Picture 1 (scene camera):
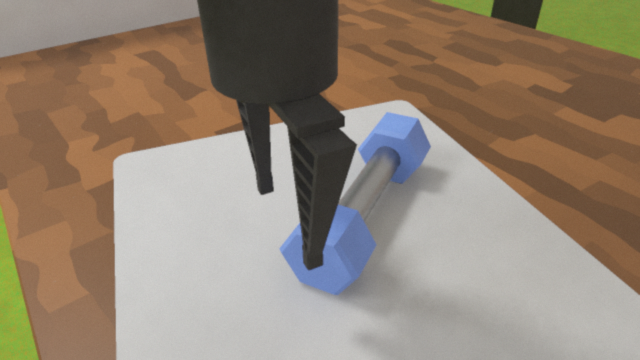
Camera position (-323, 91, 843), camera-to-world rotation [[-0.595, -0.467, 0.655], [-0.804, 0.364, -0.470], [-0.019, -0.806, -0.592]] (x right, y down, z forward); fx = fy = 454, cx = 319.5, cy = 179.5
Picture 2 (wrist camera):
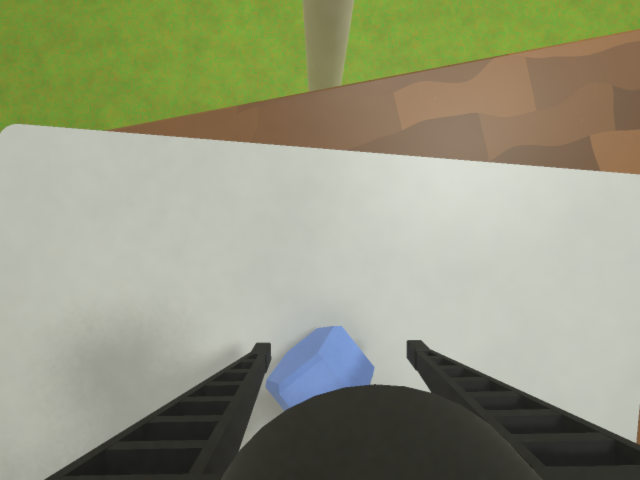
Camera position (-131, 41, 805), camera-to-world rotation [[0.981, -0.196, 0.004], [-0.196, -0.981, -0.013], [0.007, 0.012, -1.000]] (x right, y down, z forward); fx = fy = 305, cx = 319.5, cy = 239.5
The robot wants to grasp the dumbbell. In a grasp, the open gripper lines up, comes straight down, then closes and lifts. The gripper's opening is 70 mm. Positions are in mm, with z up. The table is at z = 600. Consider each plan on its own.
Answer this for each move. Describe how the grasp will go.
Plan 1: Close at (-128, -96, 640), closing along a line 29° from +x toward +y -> The fingers miss it, and close on air.
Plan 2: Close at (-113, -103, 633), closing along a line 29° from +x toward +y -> It slips out of the fingers as they lift.
